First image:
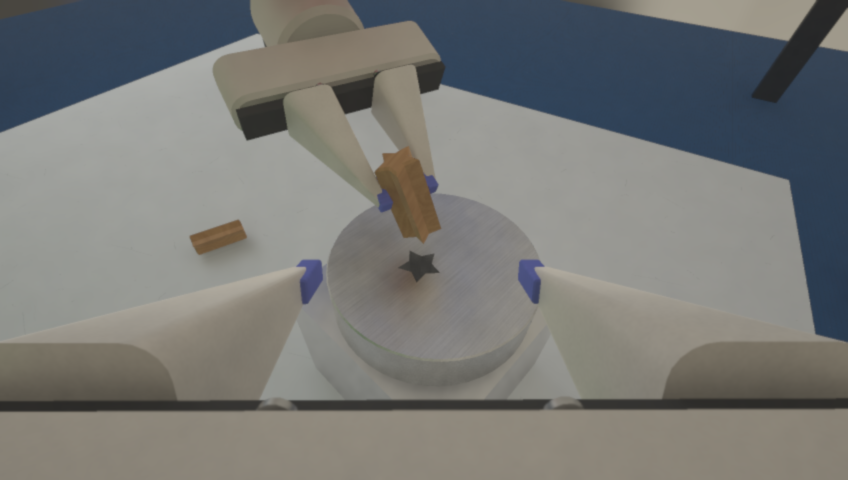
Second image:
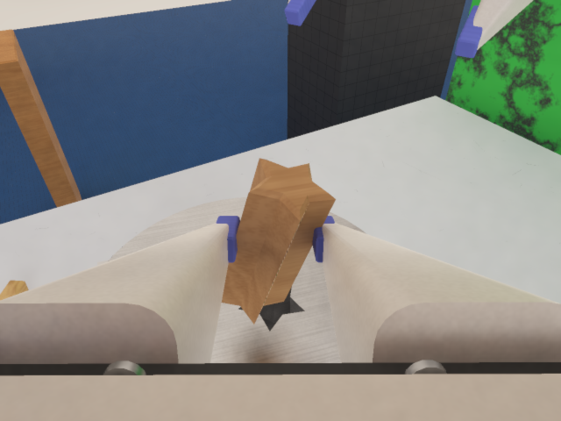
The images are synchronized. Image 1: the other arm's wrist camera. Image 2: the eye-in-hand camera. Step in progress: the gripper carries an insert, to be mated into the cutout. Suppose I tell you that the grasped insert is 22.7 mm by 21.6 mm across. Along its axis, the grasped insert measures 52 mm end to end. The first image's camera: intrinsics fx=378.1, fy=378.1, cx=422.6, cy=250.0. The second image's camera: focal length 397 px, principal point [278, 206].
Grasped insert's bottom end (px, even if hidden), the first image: [422, 230]
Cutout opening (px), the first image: [419, 265]
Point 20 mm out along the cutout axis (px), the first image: [420, 241]
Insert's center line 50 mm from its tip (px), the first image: [396, 163]
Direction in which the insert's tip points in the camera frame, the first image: [0.25, 0.61, 0.75]
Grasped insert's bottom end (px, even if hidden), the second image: [249, 293]
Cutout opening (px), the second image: [271, 301]
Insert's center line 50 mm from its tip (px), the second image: [290, 188]
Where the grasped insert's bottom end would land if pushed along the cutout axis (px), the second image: [252, 323]
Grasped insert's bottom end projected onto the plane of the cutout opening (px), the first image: [421, 250]

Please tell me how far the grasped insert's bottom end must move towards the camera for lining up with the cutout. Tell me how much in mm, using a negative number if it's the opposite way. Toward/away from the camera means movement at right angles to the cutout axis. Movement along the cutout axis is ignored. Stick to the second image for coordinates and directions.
-9

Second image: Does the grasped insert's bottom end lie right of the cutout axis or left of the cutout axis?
Left

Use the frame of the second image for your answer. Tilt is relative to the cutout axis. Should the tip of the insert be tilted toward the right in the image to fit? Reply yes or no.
yes

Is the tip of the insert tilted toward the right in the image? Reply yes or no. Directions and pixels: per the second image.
no

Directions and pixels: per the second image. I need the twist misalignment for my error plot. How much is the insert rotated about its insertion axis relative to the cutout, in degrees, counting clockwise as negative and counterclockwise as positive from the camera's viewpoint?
12°

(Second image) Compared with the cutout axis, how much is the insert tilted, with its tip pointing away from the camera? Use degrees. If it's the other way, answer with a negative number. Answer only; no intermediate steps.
7

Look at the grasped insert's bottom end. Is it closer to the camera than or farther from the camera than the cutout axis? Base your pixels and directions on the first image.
Farther

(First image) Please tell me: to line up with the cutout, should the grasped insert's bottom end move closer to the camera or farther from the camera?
Closer
